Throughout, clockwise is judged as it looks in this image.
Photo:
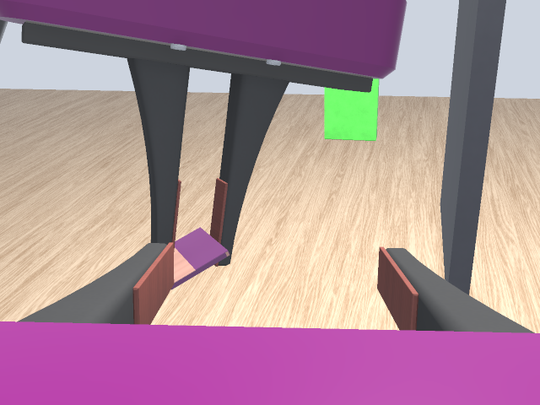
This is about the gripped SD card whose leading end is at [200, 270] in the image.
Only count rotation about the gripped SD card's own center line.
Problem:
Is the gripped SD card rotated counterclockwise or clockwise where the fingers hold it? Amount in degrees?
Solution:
counterclockwise, 32°

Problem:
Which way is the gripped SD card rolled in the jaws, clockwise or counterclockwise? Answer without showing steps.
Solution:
counterclockwise
